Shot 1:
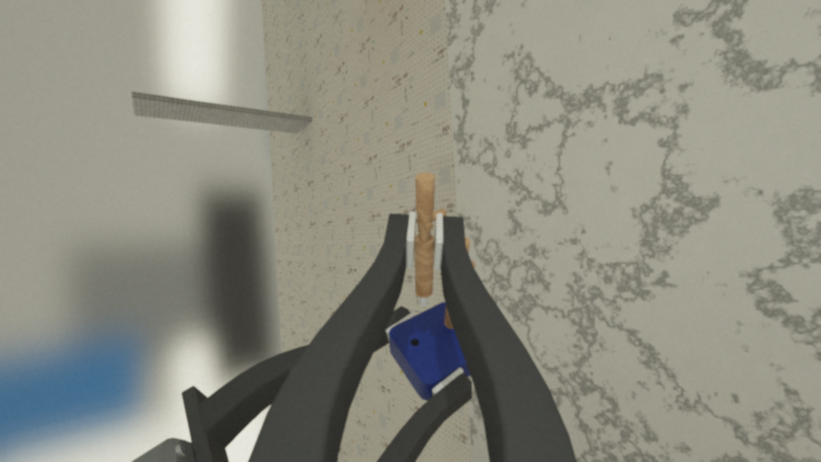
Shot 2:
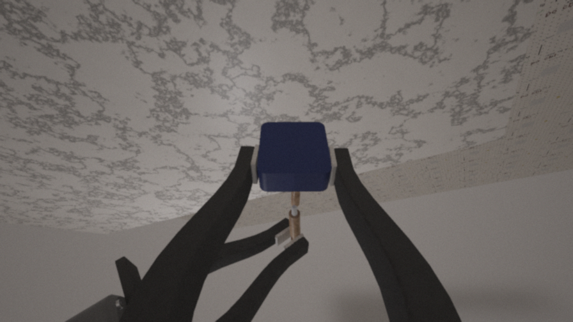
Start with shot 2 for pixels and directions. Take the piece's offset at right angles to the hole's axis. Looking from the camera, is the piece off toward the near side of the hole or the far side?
Far side
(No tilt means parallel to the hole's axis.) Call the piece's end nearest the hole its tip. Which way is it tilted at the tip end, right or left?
left
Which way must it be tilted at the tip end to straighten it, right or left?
right
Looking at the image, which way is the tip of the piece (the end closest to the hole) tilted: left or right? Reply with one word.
left
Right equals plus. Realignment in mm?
2 mm
